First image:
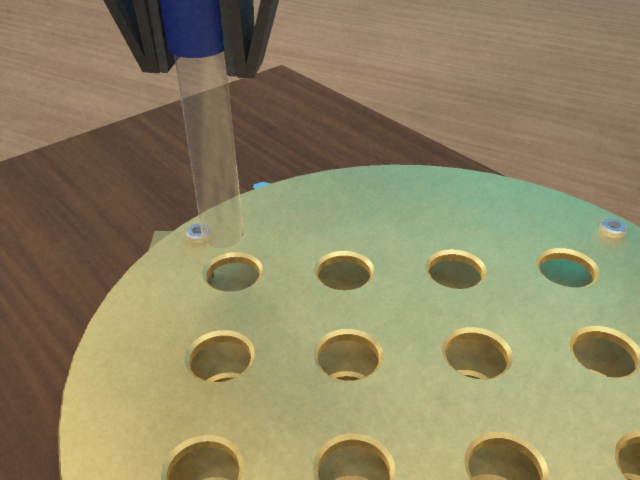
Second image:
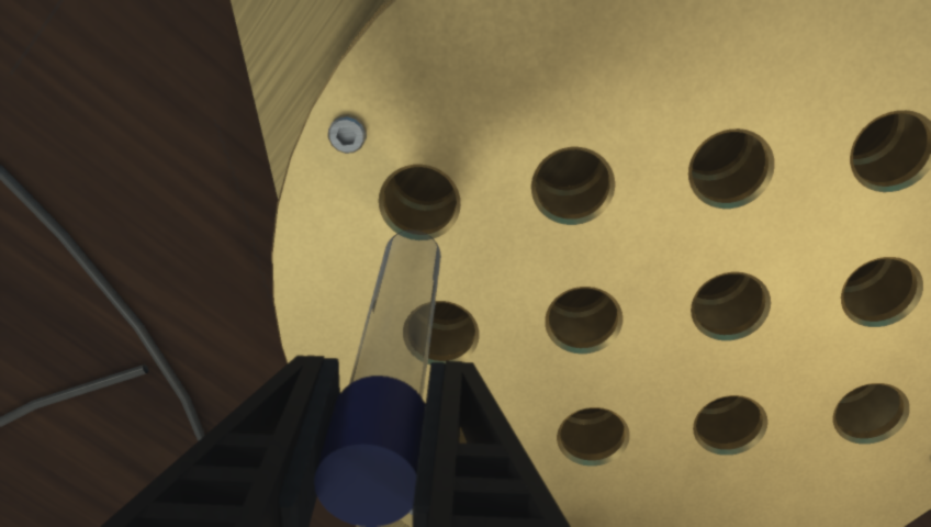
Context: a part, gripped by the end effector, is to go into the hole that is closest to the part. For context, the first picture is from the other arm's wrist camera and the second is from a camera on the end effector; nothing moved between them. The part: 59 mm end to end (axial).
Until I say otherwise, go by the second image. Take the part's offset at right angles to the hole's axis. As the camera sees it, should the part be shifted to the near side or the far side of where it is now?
the near side
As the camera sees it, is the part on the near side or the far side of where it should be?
the far side
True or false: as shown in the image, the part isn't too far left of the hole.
True
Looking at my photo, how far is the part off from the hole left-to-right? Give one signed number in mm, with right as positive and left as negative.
+0.7 mm
